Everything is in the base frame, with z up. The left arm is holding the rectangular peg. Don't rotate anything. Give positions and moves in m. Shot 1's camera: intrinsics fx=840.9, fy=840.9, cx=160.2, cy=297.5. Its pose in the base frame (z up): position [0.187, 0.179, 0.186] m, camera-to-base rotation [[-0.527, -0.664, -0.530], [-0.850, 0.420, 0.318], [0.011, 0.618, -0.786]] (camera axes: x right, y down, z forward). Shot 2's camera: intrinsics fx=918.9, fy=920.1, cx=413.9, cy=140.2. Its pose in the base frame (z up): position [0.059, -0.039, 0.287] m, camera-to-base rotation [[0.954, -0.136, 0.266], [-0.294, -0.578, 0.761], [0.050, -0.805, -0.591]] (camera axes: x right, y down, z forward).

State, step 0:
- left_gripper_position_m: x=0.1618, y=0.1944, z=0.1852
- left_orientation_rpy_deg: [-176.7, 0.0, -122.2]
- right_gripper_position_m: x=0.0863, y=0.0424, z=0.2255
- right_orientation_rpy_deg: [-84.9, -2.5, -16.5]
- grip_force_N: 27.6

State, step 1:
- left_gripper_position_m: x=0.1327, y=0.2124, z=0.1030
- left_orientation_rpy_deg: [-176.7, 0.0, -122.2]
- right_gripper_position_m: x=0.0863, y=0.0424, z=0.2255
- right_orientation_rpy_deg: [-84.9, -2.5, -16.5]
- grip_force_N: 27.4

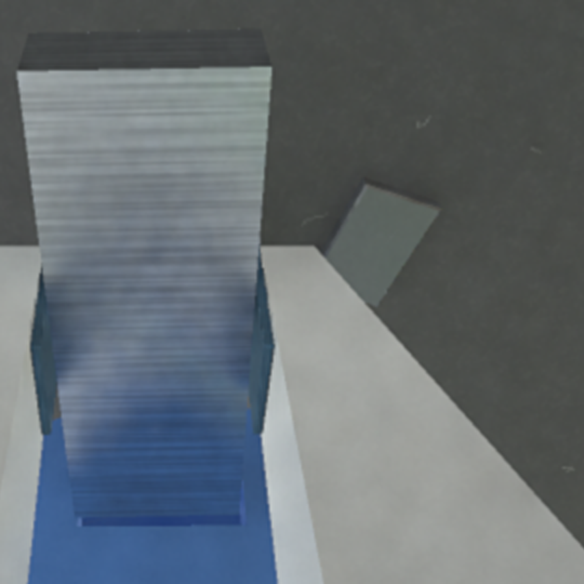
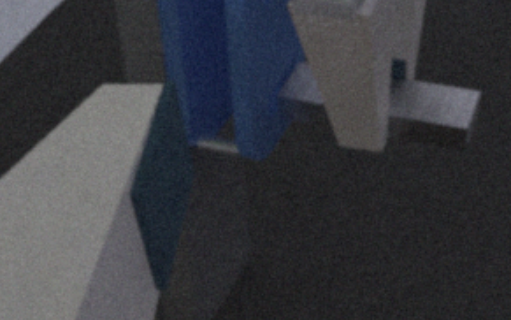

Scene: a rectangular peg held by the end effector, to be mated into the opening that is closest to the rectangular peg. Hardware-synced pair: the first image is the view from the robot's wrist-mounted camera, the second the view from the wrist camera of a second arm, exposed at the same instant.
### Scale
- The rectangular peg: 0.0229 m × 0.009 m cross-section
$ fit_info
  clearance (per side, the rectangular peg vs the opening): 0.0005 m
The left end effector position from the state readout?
x=0.1327, y=0.2124, z=0.1030

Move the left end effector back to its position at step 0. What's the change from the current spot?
x=0.0291, y=-0.0180, z=0.0822
